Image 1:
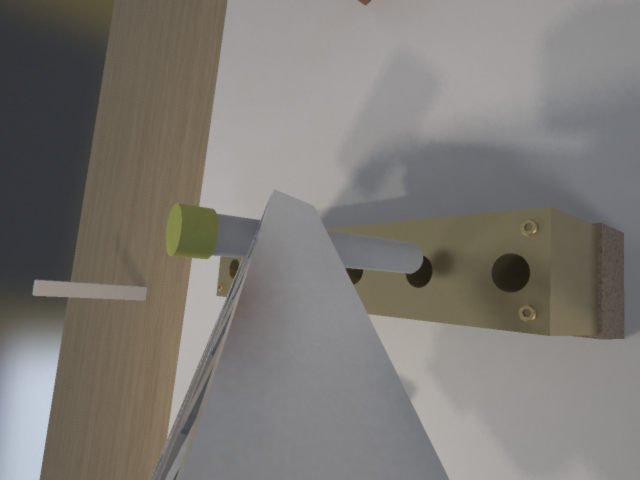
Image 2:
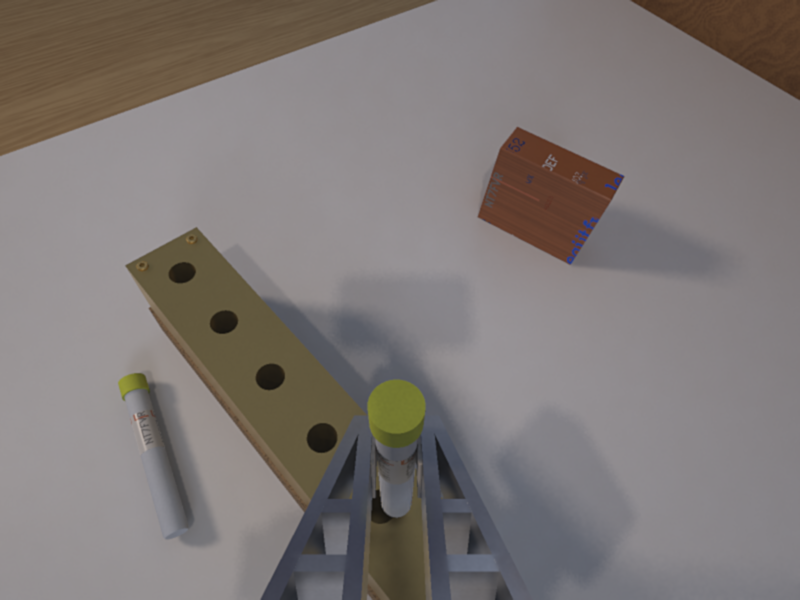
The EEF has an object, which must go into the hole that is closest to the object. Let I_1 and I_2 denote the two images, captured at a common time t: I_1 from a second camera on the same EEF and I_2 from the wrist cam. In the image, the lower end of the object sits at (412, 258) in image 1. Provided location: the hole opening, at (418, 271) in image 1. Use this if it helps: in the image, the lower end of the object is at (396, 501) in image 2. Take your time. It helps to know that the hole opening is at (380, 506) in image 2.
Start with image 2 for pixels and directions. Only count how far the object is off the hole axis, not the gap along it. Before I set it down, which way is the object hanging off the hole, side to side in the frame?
Right
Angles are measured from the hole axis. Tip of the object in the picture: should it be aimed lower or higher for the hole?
higher
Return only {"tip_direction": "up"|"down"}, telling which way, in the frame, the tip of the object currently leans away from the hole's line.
{"tip_direction": "down"}
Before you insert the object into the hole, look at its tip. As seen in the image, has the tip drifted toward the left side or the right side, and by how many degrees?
The right side, 5 degrees
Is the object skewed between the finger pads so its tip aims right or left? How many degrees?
0°
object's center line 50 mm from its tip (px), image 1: (278, 242)
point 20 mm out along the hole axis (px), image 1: (379, 265)
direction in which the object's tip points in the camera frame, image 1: [0.83, 0.11, 0.55]
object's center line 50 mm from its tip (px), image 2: (396, 450)
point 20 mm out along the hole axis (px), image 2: (384, 494)
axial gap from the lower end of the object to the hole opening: 8.0 mm
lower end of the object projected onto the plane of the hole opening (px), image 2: (394, 506)
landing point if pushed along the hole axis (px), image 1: (427, 260)
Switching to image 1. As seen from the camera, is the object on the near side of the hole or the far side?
near
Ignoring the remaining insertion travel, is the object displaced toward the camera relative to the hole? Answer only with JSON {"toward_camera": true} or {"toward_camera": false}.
{"toward_camera": true}
